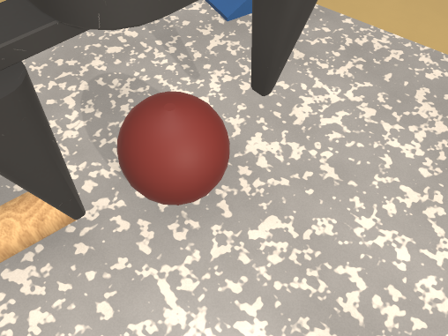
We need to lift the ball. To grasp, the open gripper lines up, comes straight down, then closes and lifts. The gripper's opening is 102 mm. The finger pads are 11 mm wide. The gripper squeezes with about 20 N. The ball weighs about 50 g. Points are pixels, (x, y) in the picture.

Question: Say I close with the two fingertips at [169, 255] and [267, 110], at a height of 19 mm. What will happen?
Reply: It slips out as the fingers close.
